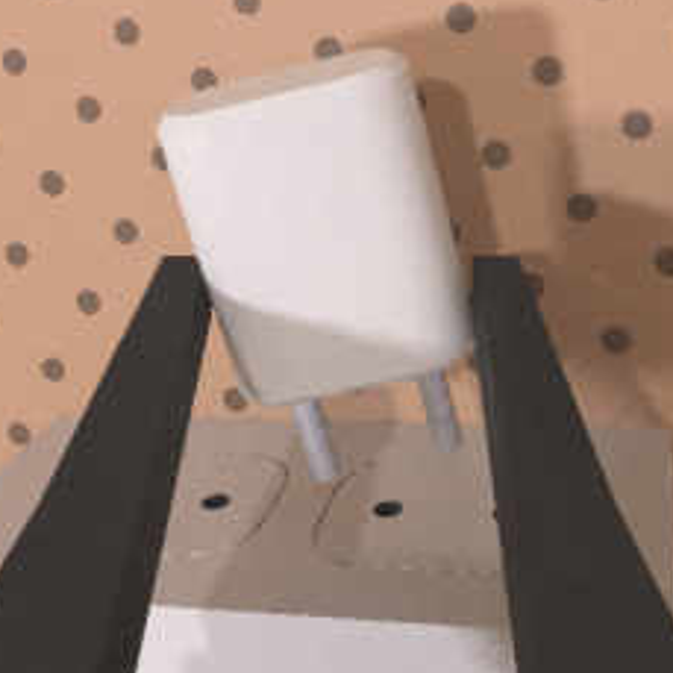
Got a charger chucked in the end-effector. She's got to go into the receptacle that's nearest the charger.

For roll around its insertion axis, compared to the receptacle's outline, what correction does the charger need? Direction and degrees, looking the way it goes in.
Clockwise 12°
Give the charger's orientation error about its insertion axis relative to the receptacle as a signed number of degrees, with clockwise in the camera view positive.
-12°
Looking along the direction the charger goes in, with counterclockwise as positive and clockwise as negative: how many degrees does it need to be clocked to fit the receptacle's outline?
-12°
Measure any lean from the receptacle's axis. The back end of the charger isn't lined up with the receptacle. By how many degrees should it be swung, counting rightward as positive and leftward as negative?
+9°
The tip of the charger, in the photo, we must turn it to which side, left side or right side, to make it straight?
left
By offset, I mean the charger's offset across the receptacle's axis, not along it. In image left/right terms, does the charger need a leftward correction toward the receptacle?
No
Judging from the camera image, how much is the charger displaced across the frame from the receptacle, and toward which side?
8.2 mm toward the left
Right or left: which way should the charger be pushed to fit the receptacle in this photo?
It should be pushed to the right.
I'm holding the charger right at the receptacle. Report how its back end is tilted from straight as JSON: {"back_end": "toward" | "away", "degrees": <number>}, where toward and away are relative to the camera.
{"back_end": "toward", "degrees": 5}
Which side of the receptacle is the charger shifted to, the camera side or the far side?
The camera side, 4.8 mm.
